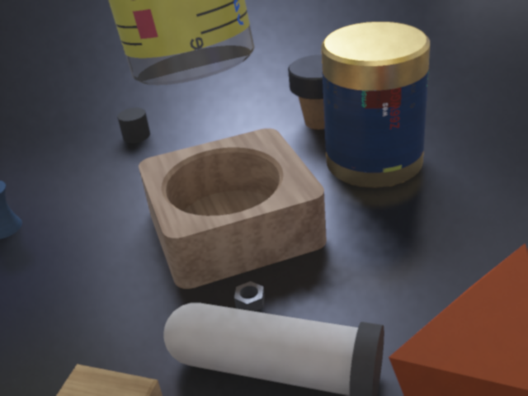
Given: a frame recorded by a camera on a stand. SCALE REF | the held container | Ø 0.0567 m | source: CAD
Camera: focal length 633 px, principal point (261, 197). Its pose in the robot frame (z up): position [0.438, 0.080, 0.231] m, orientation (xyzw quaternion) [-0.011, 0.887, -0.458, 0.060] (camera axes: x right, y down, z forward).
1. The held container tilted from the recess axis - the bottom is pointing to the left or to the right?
Right

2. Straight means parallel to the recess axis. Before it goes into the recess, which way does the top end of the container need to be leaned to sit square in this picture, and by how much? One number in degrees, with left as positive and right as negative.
-5°

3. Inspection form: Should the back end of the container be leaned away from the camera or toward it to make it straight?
The back end should be leaned 8° toward the camera.

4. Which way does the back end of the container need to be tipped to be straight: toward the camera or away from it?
The back end needs to be tipped toward the camera.

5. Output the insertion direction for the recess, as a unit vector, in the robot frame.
[0.00, 0.00, -1.00]

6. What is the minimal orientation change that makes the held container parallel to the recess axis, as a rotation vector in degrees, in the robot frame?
[-7, -7, 0]

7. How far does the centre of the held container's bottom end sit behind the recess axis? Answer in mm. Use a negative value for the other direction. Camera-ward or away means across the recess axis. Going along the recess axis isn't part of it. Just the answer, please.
-4.2

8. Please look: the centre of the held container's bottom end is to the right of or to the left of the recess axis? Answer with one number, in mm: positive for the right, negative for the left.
-4.4

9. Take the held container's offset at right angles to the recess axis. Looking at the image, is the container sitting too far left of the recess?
Yes

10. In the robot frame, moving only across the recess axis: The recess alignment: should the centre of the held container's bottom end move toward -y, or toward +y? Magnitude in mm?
5.1 mm -y
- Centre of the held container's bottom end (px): (194, 64)
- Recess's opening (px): (222, 178)
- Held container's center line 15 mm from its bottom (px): (185, 31)
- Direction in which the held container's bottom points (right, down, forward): [0.20, 0.87, 0.46]
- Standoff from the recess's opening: 66.2 mm
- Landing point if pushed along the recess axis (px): (214, 184)
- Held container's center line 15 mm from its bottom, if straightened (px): (189, 32)
